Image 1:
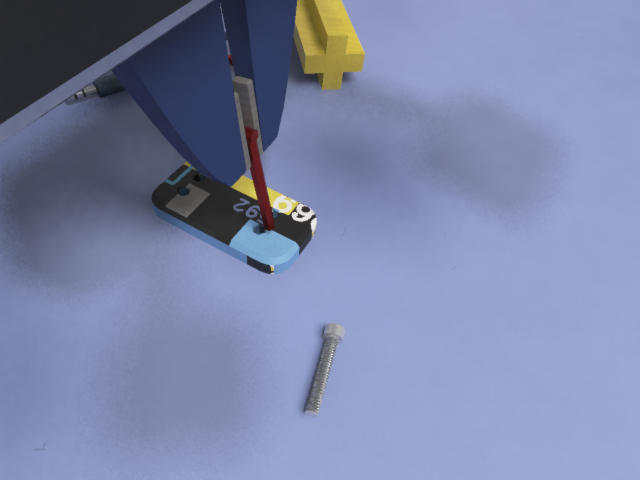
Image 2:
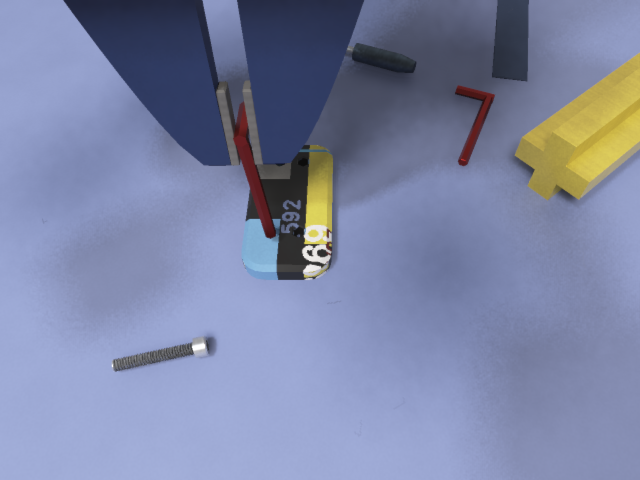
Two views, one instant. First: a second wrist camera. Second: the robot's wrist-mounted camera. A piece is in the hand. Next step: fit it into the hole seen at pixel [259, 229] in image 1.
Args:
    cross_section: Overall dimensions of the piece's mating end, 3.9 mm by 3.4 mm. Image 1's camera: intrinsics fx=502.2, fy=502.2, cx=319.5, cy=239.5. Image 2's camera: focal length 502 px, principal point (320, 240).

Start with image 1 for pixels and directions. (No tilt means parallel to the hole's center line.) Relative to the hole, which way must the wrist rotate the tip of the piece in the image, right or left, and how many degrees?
Left, 9 degrees
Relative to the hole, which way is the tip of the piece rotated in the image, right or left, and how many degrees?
Right, 9 degrees
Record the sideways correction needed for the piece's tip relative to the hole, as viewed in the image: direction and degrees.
Left, 9°
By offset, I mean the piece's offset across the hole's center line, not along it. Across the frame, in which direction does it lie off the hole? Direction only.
right
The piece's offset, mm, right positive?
3.6 mm
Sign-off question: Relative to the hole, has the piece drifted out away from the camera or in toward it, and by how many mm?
In toward the camera, 2.3 mm
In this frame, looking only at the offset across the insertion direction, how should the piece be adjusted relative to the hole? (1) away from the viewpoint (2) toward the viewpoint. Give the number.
1
